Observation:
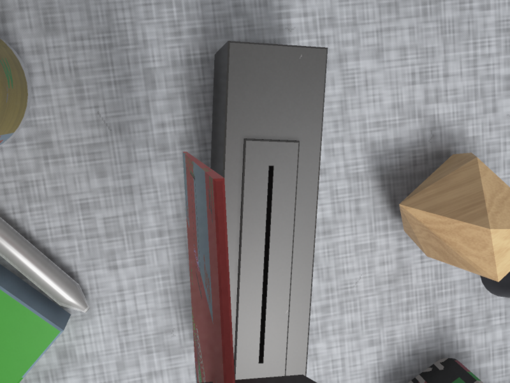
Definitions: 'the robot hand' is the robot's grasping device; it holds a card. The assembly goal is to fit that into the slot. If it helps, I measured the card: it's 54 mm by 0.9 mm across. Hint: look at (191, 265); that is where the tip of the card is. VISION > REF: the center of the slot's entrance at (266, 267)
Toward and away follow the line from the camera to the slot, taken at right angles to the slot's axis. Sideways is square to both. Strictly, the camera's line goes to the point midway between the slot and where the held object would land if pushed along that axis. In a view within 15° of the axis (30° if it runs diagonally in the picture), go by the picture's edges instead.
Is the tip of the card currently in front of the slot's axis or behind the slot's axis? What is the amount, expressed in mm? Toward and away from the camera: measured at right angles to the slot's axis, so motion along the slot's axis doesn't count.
In front, 11.8 mm
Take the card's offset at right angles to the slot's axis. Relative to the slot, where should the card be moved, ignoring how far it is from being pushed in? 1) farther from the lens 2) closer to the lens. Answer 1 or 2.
1
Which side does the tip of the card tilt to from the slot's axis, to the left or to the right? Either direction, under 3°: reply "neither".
neither
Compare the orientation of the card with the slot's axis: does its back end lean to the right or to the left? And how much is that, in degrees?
Right, 1.3°
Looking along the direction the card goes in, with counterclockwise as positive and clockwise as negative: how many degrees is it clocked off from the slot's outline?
4.8°
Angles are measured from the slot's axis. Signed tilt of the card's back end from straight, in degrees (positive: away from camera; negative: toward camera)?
-3.2°
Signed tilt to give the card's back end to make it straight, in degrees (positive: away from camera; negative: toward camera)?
+3.2°
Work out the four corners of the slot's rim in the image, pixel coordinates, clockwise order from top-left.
(268, 169), (273, 169), (263, 360), (258, 360)
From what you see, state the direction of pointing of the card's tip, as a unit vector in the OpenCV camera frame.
[-0.16, -0.10, 0.98]
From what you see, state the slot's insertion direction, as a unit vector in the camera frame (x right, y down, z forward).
[-0.16, -0.16, 0.98]
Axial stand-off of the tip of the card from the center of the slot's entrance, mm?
12.6 mm
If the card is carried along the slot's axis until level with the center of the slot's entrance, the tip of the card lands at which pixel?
(189, 251)
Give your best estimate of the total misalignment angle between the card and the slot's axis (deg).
3.5°
